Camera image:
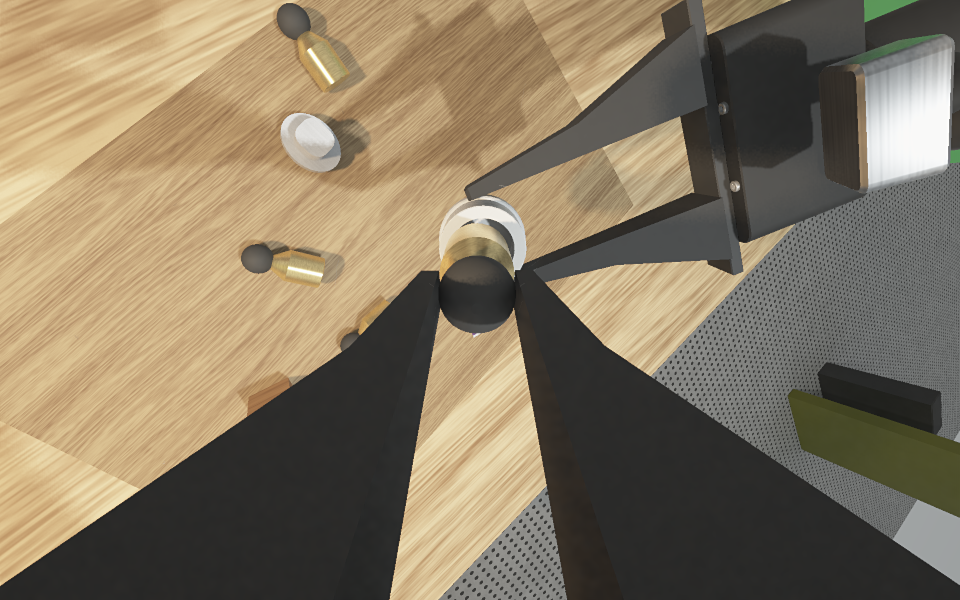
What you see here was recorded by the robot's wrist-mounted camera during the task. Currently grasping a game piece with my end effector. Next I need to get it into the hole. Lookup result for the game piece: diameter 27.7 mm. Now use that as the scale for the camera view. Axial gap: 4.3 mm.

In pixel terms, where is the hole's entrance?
(482,249)

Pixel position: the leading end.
(476,254)

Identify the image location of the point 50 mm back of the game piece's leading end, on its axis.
(477,293)

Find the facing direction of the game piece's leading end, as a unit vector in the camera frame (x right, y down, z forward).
[-0.01, -0.35, 0.94]

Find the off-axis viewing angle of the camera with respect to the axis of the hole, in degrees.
15.8°

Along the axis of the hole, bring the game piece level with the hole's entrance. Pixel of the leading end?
(476,252)

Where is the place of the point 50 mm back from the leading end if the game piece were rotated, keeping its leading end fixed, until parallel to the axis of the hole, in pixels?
(477,299)

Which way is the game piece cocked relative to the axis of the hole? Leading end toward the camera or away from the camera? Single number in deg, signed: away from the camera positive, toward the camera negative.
2.2

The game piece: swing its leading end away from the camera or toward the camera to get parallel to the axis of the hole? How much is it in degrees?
Toward, 2.2°

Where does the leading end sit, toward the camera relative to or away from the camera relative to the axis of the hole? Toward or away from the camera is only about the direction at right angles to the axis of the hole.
Away
